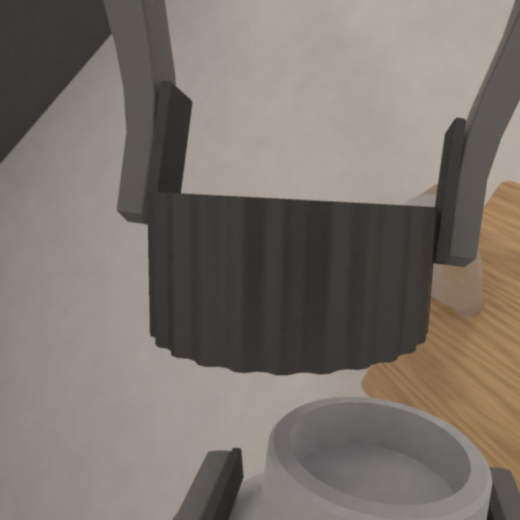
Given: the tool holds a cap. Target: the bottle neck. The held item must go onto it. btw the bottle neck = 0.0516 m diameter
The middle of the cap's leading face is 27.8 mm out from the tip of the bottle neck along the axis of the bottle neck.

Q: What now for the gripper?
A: Swing the cap's back end 4.5 degrees to the right and 4.0 degrees away from the viewer, pivoting on its leading end. Shift the cap 0.0225 m to the right and 0.0046 m away from the viewer. Then slide it straight on.
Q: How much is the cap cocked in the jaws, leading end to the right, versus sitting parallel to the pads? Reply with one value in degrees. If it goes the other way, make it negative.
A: 4.5
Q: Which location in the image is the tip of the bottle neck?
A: [379, 442]
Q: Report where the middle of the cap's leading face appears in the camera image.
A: [296, 319]
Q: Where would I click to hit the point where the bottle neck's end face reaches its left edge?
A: [275, 428]
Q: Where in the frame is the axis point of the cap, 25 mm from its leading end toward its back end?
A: [299, 205]
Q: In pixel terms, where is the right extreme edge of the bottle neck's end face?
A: [482, 456]
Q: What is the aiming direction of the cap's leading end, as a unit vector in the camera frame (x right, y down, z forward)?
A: [-0.05, 0.99, 0.14]
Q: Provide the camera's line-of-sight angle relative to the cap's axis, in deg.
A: 73.1 degrees
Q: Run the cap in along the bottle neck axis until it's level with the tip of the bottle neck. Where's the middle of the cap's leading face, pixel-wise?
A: [281, 440]
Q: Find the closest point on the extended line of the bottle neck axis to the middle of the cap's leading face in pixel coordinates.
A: [395, 327]
